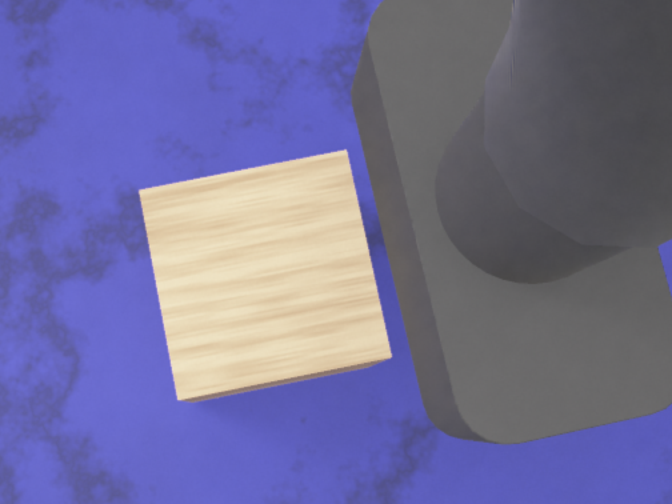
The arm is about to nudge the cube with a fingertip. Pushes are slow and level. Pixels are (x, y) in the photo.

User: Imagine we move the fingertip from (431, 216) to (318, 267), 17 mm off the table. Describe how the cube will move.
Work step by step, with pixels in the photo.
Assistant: In the photo, it goes mostly left.
The center of mass is at (263, 286). Projected to the push's height, it's at (263, 291).
The push's line passes through the center of mass.
Pushing left, through the center of mass, slides it with almost no turn.
Answer: It slides along with almost no turn.
